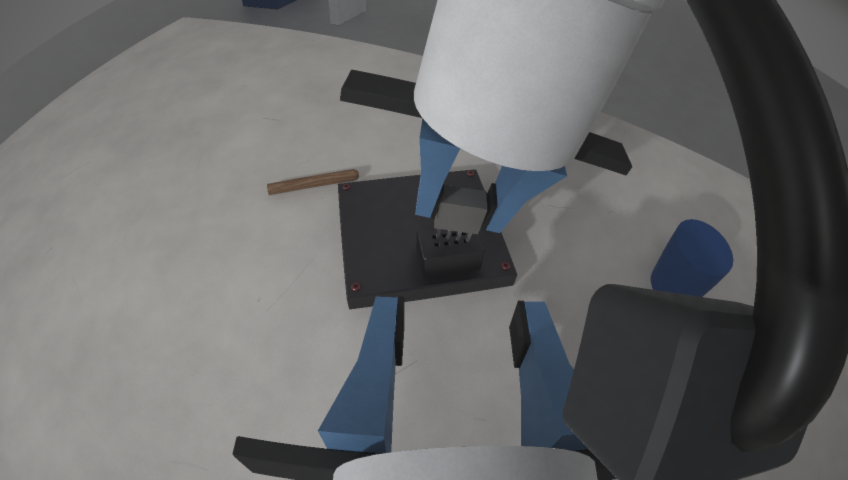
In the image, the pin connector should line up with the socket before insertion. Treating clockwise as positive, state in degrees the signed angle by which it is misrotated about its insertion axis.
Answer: +15°
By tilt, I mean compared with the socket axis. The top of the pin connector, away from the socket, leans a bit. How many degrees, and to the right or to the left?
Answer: 6° to the right
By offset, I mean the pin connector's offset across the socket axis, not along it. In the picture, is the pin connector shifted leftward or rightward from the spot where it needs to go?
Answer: It's shifted rightward.
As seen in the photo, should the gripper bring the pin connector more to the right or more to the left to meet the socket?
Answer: It should bring it more to the left.
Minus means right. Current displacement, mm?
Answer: -1 mm
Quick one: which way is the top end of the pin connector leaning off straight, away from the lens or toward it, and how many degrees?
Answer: Toward the lens, 4°
